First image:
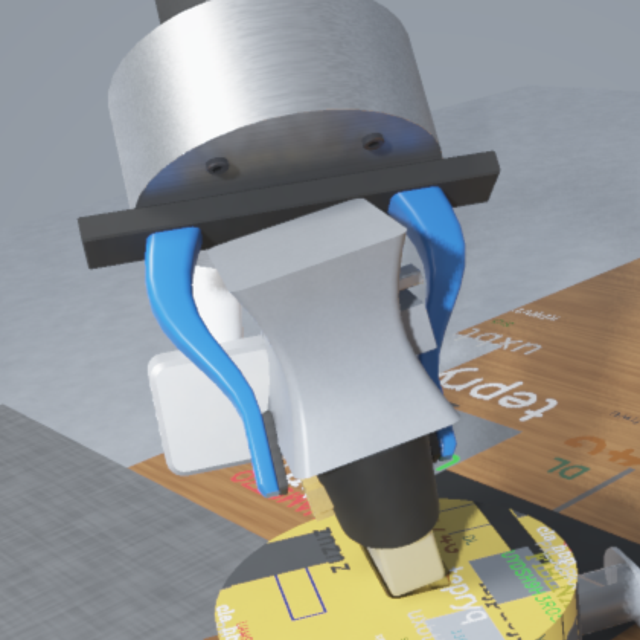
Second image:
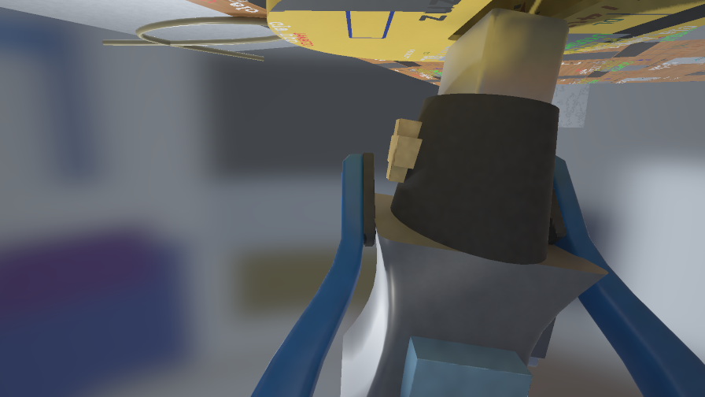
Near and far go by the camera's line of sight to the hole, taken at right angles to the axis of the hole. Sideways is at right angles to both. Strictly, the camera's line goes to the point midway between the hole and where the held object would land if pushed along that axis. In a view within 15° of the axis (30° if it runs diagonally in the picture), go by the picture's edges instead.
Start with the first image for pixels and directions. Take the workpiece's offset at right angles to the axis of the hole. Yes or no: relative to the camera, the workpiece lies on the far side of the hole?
No

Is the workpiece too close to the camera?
Yes.

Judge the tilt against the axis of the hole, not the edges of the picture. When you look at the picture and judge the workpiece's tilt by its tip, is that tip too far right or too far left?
The tip is too far right.

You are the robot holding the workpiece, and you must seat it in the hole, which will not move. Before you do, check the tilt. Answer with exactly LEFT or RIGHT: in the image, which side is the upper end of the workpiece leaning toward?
LEFT
